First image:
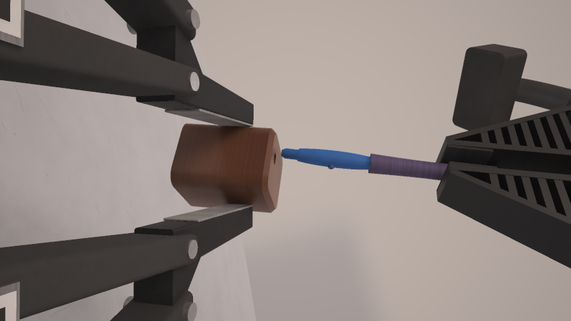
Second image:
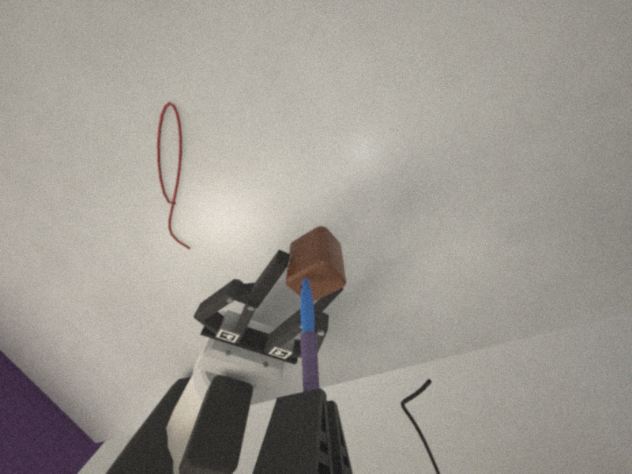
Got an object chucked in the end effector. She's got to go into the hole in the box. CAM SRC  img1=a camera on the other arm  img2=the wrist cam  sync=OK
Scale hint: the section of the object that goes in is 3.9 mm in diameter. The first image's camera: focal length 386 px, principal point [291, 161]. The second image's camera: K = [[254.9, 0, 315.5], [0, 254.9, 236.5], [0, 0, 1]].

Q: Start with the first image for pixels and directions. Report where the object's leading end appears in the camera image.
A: [281, 152]

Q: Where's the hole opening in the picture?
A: [274, 158]

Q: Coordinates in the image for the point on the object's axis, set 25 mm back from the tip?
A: [347, 160]

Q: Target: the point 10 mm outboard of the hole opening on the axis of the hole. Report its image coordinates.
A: [302, 160]

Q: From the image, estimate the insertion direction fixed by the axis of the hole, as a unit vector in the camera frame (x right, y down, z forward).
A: [-0.99, -0.07, 0.12]

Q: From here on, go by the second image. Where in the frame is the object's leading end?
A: [305, 280]

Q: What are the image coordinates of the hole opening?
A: [304, 287]

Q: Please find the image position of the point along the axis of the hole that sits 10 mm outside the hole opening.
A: [303, 301]

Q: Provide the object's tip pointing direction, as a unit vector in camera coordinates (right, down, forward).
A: [-0.07, -0.61, 0.79]

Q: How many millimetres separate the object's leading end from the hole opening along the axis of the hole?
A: 1.3 mm

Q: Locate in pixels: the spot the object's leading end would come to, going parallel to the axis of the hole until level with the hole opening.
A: [305, 278]

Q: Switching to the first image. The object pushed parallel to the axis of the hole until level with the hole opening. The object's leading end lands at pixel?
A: [278, 152]

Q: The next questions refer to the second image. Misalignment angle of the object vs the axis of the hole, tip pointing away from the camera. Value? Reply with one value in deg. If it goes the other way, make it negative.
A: 0

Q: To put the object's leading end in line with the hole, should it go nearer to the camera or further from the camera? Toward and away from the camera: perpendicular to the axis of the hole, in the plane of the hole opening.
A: Further

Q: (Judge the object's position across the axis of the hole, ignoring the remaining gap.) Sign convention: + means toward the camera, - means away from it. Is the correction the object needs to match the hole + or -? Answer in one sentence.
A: The correction is -.

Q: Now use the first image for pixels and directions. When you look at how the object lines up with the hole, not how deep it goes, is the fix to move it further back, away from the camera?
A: No

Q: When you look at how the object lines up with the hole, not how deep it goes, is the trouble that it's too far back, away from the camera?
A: Yes

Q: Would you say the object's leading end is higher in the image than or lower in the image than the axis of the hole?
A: Higher
